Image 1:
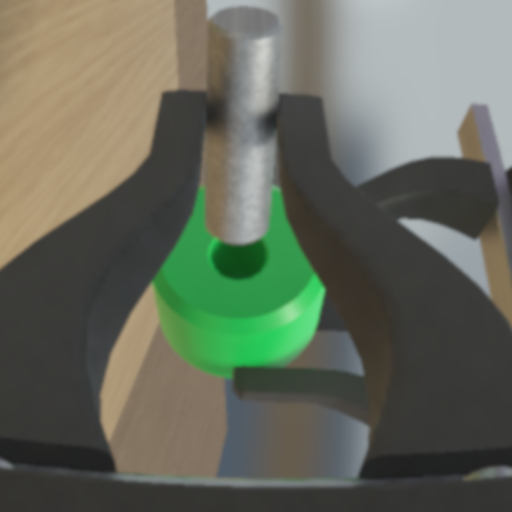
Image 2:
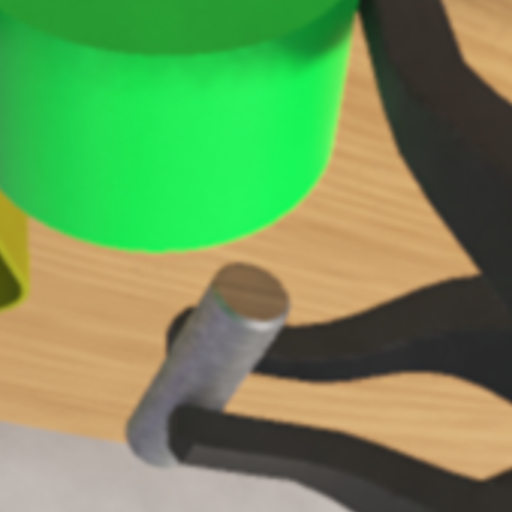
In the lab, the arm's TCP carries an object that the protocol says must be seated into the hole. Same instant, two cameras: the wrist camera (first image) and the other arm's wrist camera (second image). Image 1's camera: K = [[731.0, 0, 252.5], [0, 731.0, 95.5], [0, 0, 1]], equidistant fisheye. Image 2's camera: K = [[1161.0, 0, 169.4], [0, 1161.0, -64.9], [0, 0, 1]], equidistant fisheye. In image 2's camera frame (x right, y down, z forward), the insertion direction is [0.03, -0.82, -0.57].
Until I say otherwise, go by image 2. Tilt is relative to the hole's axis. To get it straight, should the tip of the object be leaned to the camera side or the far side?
Lean it 3° to the camera side.
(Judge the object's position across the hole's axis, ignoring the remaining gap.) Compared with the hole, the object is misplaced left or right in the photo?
Right
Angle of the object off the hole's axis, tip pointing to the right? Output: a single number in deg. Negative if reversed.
17
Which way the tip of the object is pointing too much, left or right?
It points too much to the right.
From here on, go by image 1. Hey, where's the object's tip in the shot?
[236, 225]
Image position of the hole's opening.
[238, 253]
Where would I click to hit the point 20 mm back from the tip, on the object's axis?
[241, 122]
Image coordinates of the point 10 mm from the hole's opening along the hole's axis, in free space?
[238, 227]
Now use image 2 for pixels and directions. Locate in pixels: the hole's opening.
[169, 129]
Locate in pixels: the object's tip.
[253, 292]
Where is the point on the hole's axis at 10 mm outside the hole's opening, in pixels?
[166, 192]
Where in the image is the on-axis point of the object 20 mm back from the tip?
[197, 378]
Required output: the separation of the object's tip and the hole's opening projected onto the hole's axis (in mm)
28.4
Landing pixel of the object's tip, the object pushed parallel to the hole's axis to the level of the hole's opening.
[275, 130]
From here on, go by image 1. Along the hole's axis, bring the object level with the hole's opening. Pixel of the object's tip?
[236, 303]
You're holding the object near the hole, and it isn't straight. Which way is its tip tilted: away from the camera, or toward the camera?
toward
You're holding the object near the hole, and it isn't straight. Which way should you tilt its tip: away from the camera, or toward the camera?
away
